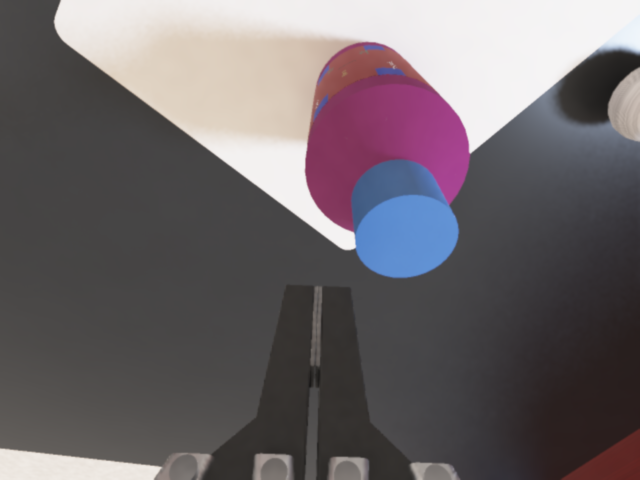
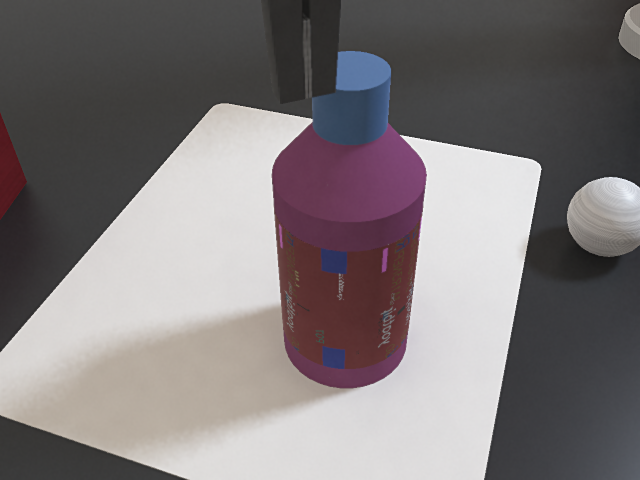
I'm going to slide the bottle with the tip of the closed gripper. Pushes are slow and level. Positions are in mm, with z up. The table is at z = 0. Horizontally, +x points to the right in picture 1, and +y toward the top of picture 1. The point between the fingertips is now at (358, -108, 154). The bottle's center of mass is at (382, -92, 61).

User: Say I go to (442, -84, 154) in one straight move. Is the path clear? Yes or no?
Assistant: Yes
